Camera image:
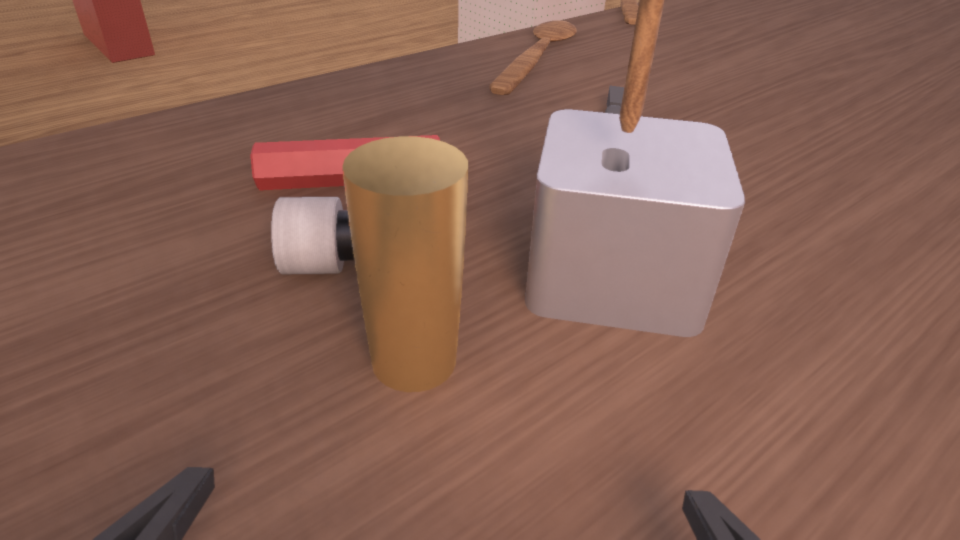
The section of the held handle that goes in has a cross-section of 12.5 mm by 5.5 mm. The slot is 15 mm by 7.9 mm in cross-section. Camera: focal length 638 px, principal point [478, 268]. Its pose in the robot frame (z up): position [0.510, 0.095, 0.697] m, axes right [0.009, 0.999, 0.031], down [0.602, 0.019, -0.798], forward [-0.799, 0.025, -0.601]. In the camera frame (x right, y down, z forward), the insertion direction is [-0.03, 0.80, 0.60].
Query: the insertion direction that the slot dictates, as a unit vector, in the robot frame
[0.00, 0.00, -1.00]
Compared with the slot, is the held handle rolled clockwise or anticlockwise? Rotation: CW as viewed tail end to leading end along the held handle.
clockwise
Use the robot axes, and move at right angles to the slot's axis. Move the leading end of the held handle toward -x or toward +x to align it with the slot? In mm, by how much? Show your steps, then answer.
Move to the right ≈ -2.0 mm, along [0.26, 0.97, 0.00]
Move away from the viewer ≈ -0.3 mm, along [-0.97, 0.26, 0.00]
x: -2.0 × 0.26 + -0.3 × -0.97 = -0.2 mm
=> 0.2 mm -x
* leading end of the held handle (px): [628, 127]
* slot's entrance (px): [615, 159]
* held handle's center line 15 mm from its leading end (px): [638, 74]
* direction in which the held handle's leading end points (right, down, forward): [-0.03, 0.81, 0.59]
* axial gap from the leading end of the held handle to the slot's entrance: 10.2 mm
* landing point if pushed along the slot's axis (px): [622, 160]
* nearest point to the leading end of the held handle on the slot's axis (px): [621, 126]
